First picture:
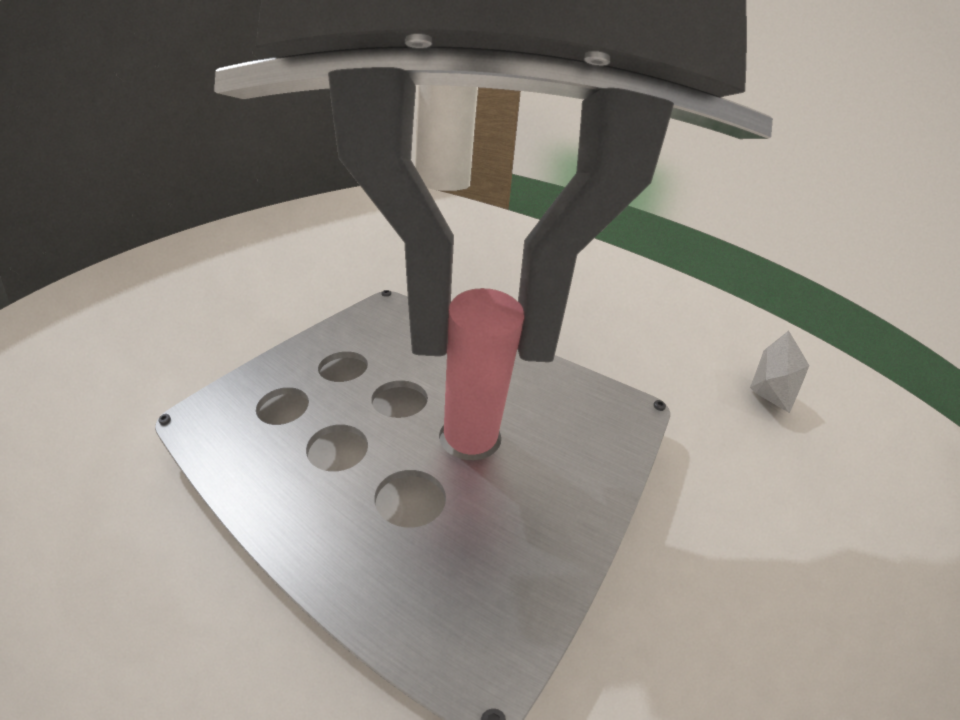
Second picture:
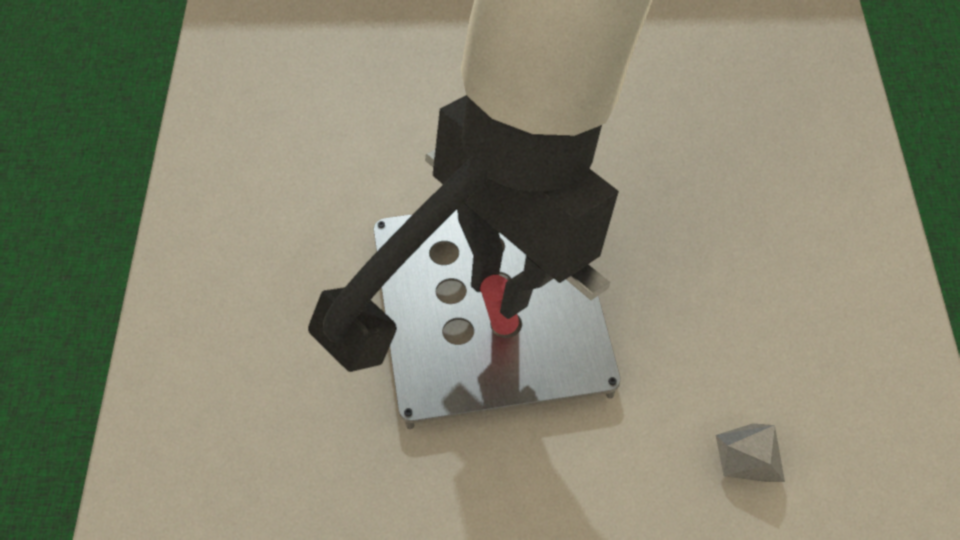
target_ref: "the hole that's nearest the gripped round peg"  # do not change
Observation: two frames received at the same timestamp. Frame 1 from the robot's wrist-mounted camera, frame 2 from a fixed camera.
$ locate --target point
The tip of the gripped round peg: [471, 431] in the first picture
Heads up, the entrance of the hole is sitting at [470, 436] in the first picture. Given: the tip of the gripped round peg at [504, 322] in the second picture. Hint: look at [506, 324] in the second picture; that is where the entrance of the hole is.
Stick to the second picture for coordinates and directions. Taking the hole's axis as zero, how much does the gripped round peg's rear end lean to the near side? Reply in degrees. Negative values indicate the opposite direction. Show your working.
Tip at [504, 322]
30 mm back along its center line: [498, 301]
If it were straight, that would be at [505, 294]
The difference has a component of 5.8 px to the near side
At about 1.43 px/mm, that's 5.8 / 1.43 = 4.1 mm
Its rear end leans asin(4.1 / 30) = 8° that way, so its tip points to the far side
Answer: 8
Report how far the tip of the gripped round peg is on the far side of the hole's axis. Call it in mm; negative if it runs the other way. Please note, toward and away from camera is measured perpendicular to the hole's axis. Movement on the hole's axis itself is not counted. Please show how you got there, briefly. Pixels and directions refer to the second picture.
The second picture: tip at [504, 322], hole at [506, 324]
The first picture: tip at [471, 431], hole at [470, 436]
Let g be the gap along the axis, d the offset away from the second picture's camera, and s the offset to the right in the second picture
s ≈ -0.8 mm
In the second picture it looks 1.2 mm out along the axis: 0.53 g + 0.85 d = 1.2
In the first picture it looks 0.1 mm across the axis (right is positive): -0.76 d + 0.66 s = 0.1
Solving: g = 3.6 mm, d = -0.8 mm
Answer: -0.8
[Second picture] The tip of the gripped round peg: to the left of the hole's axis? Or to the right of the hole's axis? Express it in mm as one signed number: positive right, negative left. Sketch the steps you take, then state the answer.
Tip at [504, 322], hole at [506, 324]
Gap along the axis ≈ 3.7 mm
Pushed straight in, it lands at [504, 325]
Its miss has a component of 1.4 px left
Scale that way ≈ 1.63 px/mm
Offset = 1.4 / 1.63 = 0.9 mm
Answer: -0.9
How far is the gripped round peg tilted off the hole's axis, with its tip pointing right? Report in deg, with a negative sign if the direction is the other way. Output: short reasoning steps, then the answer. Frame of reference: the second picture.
Tip at [504, 322]
30 mm back along its center line: [498, 301]
If it were straight, that would be at [505, 294]
The difference has a component of 6.2 px left
At about 1.71 px/mm, that's 6.2 / 1.71 = 3.6 mm
Its rear end leans asin(3.6 / 30) = 7° that way, so its tip points right
Answer: 7
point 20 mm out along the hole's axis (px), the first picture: [474, 387]
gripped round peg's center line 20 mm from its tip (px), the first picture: [476, 389]
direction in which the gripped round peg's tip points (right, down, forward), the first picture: [-0.09, 0.69, 0.72]
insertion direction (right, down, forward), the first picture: [-0.08, 0.81, 0.58]
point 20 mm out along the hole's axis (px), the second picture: [506, 306]
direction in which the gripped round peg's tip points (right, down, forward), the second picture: [0.14, 0.45, 0.88]
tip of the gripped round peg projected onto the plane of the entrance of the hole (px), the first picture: [470, 439]
